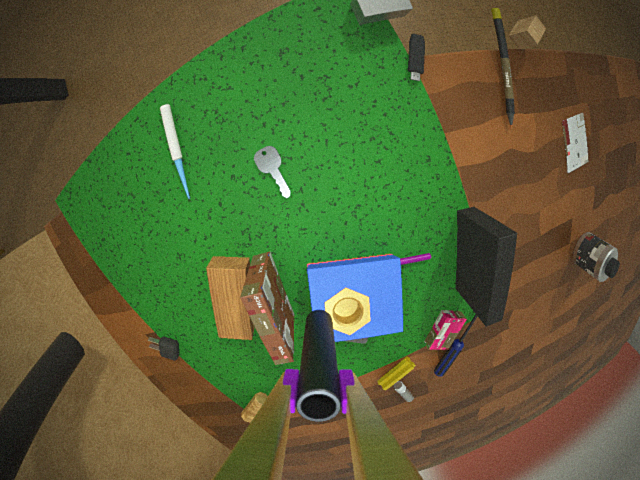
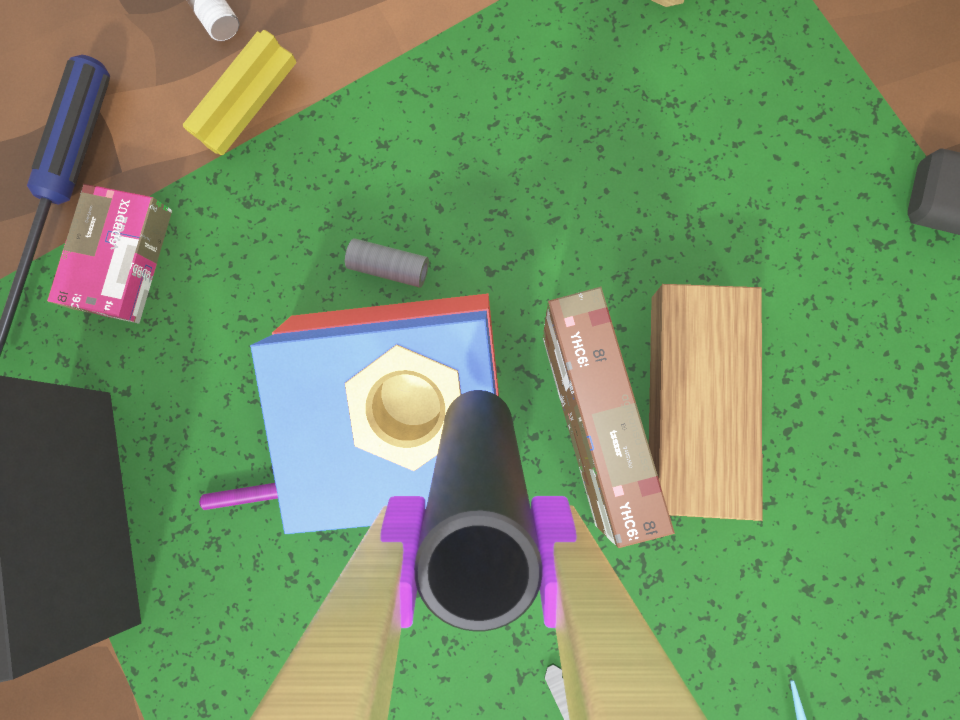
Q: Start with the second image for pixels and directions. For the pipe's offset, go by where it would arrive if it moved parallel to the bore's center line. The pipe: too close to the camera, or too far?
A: Too close
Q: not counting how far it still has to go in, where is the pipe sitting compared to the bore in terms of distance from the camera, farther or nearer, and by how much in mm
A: nearer, 8.8 mm
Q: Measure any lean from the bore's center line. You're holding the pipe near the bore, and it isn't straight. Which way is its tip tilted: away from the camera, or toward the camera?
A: away
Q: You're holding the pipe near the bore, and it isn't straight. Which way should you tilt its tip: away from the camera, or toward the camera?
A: toward
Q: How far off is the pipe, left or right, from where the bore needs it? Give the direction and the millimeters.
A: 24.6 mm right
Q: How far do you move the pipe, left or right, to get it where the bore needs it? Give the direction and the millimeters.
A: 24.6 mm left
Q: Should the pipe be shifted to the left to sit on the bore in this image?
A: Yes
